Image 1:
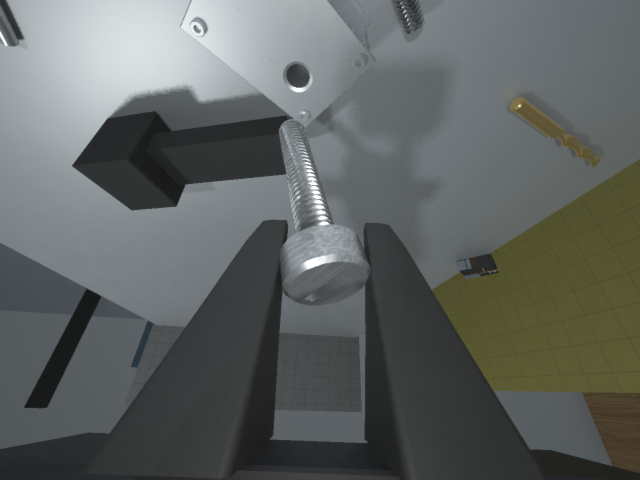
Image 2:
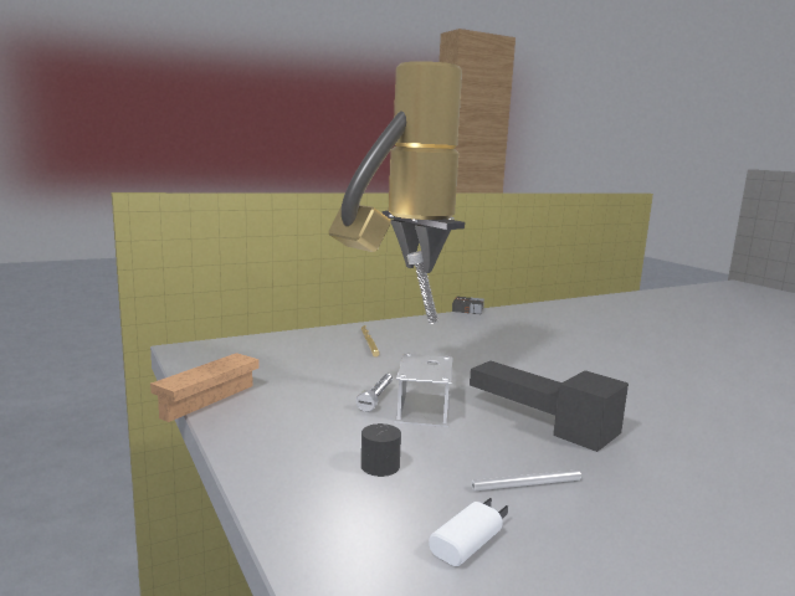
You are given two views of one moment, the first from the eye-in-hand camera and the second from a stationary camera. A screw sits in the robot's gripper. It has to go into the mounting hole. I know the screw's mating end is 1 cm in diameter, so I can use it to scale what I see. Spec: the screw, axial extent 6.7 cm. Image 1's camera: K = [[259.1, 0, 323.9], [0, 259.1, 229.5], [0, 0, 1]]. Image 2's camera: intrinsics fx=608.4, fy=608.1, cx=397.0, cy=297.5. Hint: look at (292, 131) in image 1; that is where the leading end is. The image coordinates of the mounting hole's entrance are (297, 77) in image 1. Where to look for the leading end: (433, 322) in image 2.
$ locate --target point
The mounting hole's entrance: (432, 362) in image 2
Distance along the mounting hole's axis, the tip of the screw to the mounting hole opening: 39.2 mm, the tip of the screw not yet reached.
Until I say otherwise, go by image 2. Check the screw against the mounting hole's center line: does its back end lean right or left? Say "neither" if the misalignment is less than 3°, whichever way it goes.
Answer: Left

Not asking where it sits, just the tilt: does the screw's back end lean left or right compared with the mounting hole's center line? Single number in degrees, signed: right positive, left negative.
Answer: -16.3

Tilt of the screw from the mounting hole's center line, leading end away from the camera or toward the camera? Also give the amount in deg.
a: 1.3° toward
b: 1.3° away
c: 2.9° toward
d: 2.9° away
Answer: c

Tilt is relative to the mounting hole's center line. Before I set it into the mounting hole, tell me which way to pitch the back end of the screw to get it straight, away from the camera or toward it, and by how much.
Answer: Toward the camera by 2.9°

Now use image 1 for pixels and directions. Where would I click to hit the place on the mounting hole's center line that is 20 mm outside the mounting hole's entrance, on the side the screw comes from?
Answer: (293, 103)

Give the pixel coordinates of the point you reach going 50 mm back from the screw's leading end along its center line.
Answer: (314, 227)

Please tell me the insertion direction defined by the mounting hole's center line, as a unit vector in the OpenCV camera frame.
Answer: [0.03, -0.85, 0.52]

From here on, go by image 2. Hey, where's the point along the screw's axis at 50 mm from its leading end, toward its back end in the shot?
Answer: (421, 270)

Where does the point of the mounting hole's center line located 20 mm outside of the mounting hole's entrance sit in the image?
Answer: (433, 342)

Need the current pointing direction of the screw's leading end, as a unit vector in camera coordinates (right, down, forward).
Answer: [0.23, 0.96, 0.17]

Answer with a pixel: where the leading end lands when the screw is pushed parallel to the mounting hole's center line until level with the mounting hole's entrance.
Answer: (431, 362)

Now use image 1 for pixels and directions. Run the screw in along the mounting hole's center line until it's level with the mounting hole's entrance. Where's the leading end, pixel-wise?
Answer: (300, 75)

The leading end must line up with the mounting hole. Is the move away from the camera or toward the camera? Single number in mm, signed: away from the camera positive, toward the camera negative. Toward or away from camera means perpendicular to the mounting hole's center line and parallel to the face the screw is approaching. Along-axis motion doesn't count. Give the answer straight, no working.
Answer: 1.1

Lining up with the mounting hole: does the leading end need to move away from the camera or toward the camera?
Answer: Away
